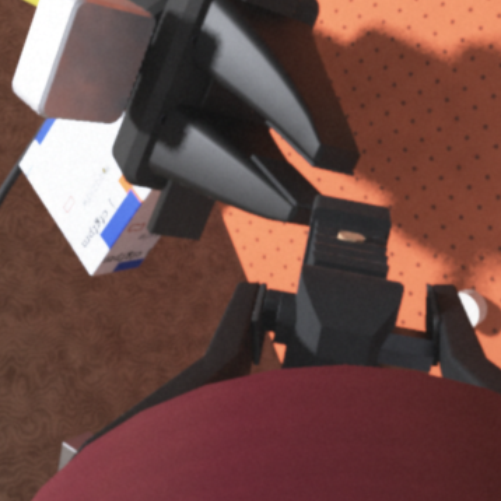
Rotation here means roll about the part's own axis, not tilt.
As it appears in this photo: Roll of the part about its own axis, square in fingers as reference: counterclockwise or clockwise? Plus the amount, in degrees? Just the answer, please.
clockwise, 11°
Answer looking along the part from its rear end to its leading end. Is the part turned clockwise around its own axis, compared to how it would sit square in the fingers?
yes
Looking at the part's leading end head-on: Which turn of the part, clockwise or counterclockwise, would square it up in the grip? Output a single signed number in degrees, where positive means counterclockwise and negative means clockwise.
-11
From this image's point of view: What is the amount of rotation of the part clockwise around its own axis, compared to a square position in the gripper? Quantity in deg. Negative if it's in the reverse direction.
11
